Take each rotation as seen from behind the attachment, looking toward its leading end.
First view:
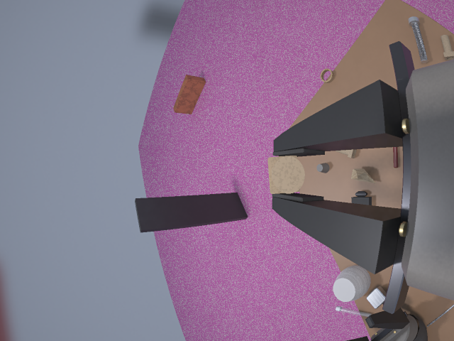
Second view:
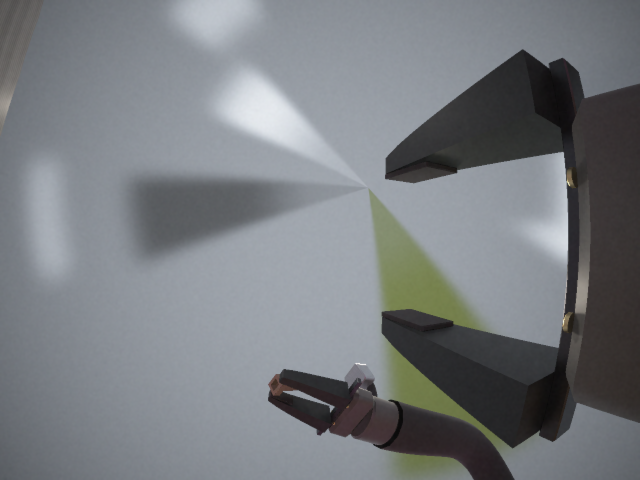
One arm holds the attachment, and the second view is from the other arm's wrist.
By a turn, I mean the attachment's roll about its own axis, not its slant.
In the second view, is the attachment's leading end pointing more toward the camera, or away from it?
Toward

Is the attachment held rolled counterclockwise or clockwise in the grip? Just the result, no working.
Counterclockwise

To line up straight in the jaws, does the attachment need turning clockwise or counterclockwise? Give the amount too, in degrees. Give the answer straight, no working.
Clockwise, 5.7°
